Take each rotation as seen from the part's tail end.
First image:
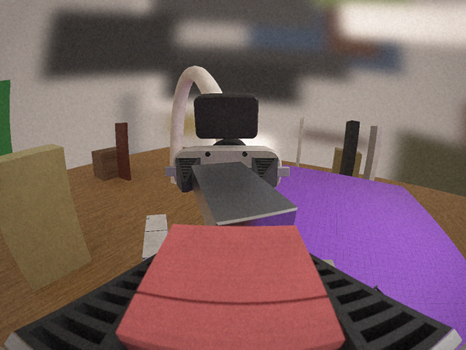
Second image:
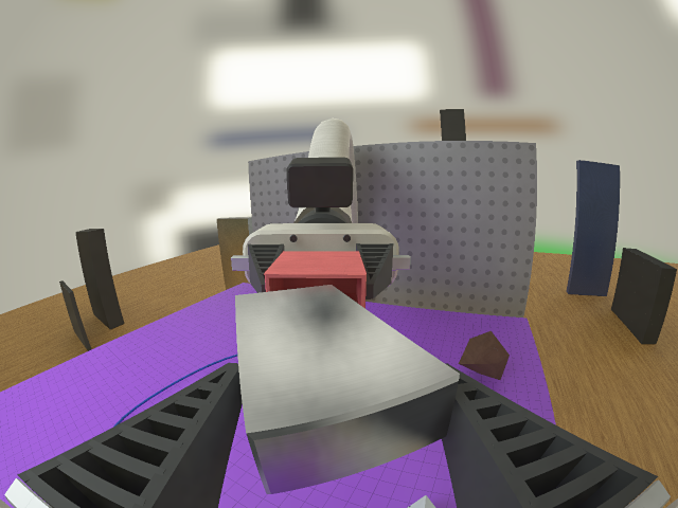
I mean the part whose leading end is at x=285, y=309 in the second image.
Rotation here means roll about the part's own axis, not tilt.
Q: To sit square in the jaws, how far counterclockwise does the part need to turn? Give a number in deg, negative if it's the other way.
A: -2.1
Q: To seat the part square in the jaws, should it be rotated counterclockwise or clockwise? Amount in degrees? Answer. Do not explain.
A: clockwise, 2.1°
